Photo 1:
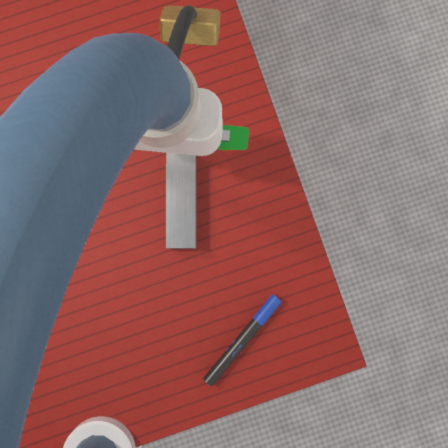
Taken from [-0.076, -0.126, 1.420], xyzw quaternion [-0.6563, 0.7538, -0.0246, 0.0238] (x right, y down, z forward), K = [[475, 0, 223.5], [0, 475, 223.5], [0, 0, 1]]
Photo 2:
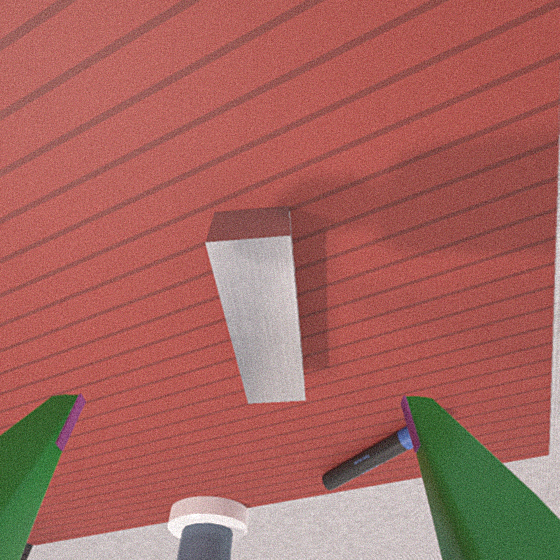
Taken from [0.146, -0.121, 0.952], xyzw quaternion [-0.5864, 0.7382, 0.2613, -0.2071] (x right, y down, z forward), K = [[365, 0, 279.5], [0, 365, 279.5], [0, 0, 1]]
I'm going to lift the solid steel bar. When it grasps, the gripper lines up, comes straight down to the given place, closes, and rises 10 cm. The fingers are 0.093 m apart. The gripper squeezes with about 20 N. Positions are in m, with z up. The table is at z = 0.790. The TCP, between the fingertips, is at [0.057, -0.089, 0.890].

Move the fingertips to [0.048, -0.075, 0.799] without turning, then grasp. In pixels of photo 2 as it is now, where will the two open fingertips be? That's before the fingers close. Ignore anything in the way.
[144, 252] and [327, 254]

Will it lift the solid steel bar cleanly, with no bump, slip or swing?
No
